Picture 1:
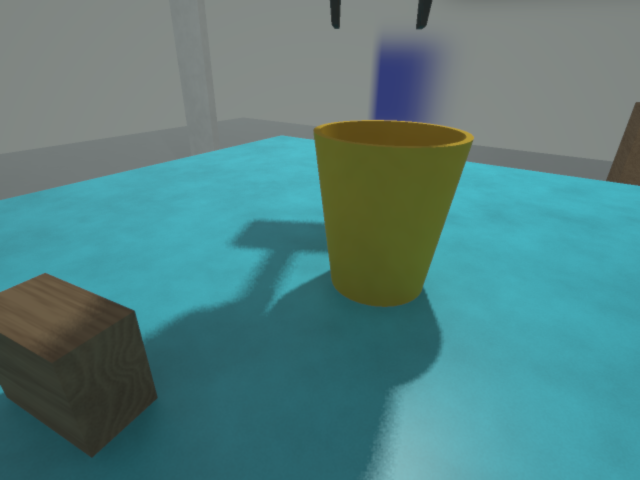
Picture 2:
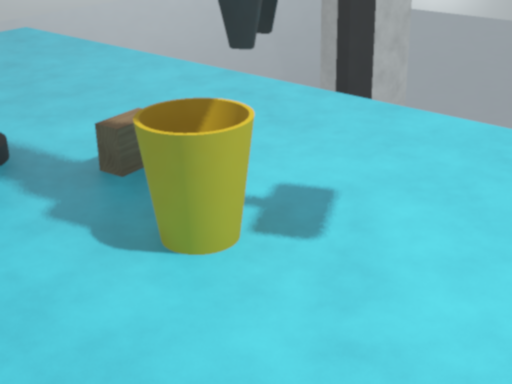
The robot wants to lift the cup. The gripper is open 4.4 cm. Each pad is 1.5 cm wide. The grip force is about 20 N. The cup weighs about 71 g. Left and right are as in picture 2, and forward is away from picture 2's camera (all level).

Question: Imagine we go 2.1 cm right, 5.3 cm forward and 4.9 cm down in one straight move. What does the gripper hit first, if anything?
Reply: Nothing
